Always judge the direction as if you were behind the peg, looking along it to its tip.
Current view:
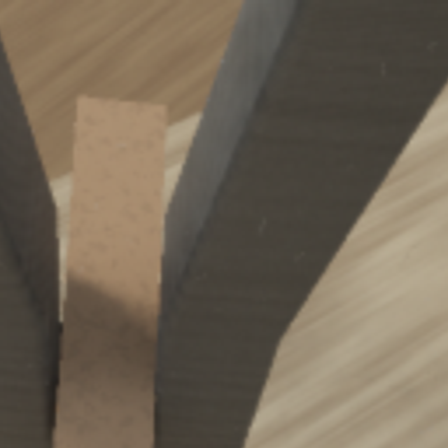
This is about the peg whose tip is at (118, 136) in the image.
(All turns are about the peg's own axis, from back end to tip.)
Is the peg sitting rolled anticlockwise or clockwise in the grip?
Clockwise
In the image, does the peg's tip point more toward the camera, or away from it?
Away
